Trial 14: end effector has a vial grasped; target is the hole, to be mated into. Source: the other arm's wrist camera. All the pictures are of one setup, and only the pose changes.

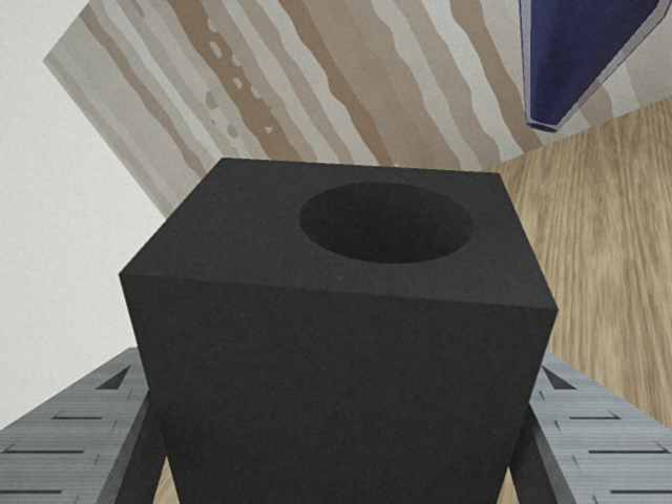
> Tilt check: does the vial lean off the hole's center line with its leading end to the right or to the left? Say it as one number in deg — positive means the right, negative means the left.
-8
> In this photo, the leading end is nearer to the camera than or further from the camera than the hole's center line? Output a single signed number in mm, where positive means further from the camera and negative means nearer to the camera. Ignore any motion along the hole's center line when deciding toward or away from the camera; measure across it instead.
17.6
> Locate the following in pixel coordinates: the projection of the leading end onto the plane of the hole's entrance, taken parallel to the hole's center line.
[530, 173]
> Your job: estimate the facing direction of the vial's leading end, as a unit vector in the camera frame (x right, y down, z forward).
[-0.16, 0.85, 0.50]

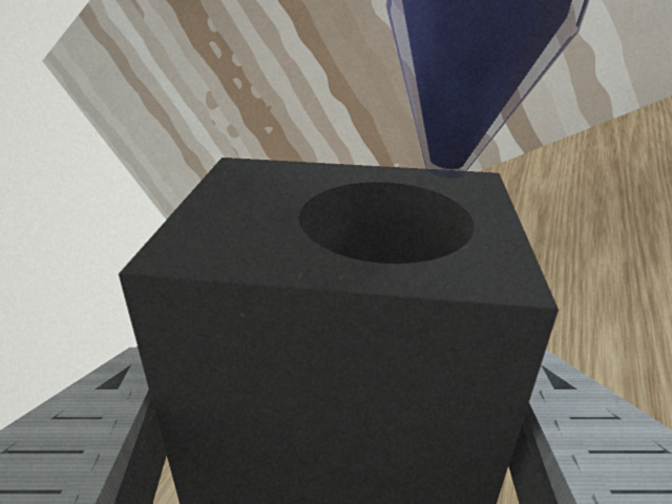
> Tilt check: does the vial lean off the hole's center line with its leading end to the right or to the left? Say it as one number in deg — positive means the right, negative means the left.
-4
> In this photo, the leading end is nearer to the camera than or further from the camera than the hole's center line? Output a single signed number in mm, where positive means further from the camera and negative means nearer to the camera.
-0.7
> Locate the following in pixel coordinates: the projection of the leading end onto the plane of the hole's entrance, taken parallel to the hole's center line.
[437, 224]
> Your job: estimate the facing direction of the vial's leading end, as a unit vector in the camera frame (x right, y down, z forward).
[-0.07, 0.81, 0.59]
